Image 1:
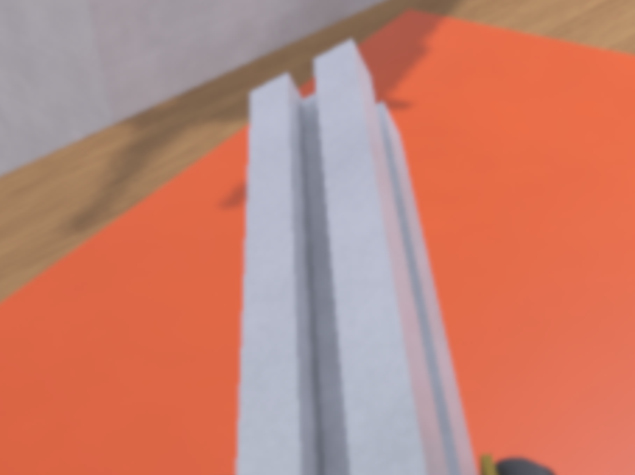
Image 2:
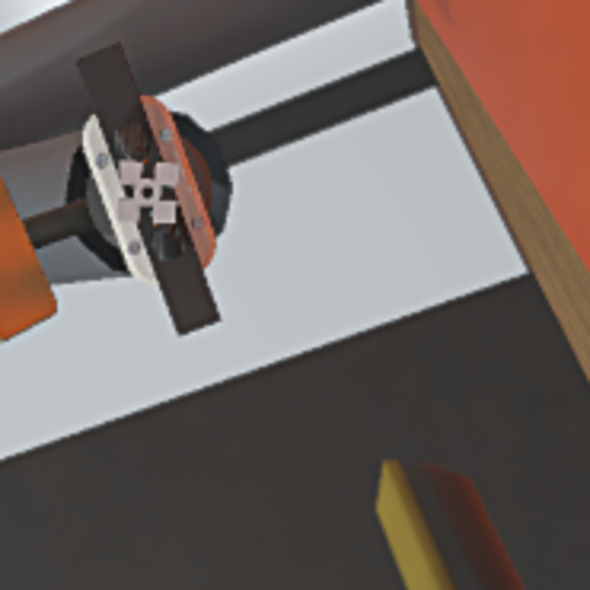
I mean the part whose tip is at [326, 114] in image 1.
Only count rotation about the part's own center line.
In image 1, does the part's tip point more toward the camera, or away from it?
Away

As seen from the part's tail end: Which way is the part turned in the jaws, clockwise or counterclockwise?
Counterclockwise

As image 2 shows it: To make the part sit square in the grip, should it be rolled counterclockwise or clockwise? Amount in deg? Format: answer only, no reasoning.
Counterclockwise, 24°
